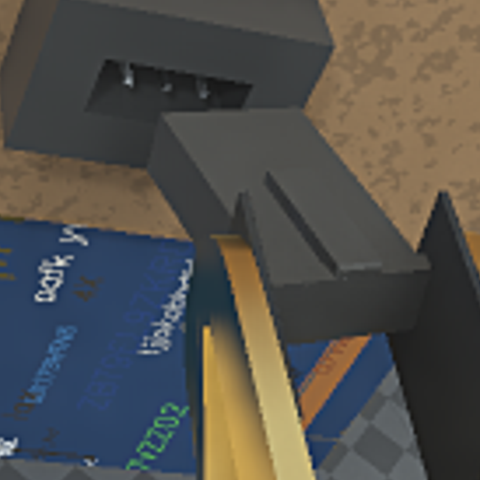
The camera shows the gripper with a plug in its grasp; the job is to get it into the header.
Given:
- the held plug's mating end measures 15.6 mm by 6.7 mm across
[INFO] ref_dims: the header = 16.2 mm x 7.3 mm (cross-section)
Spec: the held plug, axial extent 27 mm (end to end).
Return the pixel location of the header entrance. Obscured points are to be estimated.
(168,98)

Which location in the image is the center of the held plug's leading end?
(222,136)

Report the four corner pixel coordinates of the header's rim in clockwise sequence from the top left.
(105,58), (253,84), (228,135), (83,111)

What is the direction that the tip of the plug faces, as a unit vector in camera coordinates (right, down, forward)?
[-0.26, -0.58, 0.77]

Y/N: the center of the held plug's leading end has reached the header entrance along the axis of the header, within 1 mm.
no

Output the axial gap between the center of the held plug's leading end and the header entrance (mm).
6.2 mm

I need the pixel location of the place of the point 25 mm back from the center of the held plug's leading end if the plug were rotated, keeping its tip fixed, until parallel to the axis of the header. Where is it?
(270,332)

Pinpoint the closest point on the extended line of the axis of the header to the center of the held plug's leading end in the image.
(178,139)

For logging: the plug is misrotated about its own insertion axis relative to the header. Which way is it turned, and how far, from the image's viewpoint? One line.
counterclockwise 5 degrees

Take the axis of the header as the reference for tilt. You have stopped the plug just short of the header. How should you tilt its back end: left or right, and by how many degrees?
Left, 15°

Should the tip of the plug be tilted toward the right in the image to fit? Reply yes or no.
yes

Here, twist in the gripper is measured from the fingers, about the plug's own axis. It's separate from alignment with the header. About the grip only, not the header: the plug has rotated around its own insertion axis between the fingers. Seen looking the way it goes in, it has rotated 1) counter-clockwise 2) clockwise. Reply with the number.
2

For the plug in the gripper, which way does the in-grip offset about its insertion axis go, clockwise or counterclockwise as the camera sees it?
clockwise

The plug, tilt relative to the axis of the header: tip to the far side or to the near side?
far side

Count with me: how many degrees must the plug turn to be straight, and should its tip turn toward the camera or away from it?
3 degrees, toward the camera.
